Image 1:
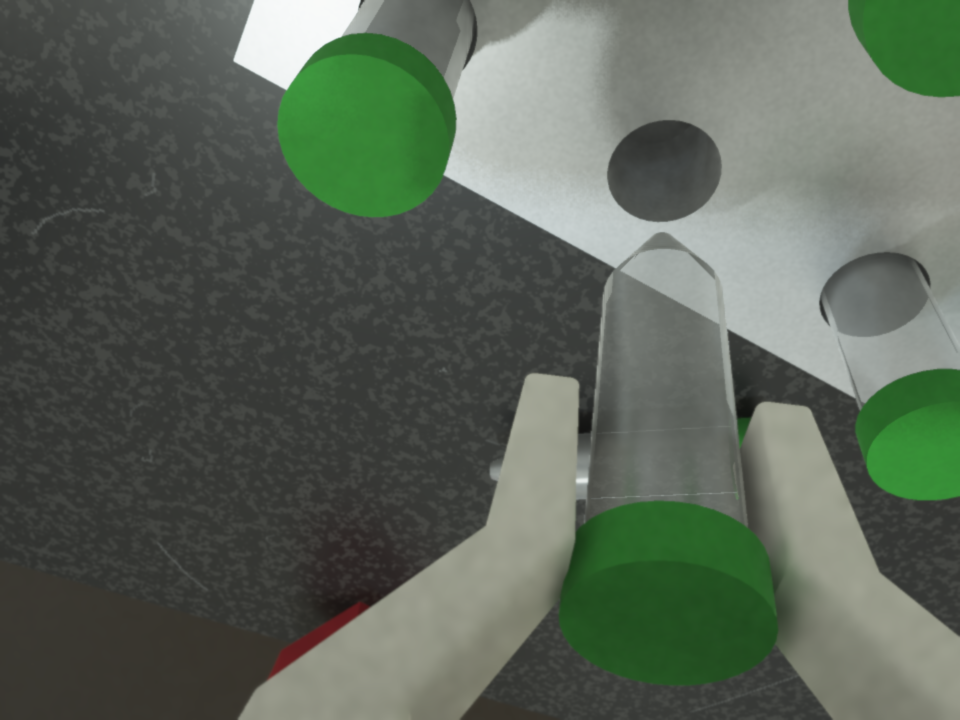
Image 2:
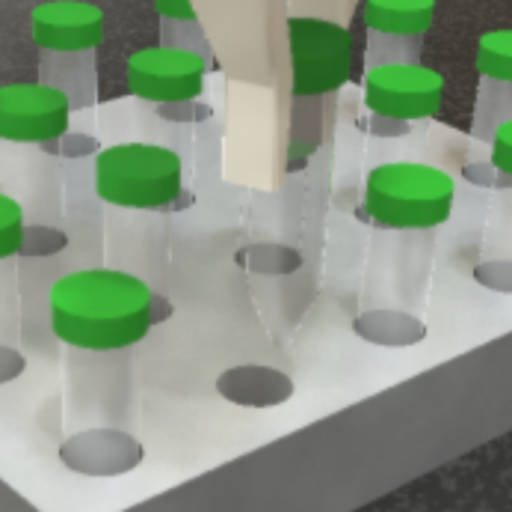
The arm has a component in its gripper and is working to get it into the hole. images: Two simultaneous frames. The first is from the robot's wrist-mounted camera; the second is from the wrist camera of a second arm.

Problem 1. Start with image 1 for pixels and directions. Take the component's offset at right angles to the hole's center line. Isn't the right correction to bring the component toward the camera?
Yes
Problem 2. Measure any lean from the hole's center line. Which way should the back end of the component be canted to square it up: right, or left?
It should be canted right.
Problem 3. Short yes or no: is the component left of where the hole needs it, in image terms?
Yes
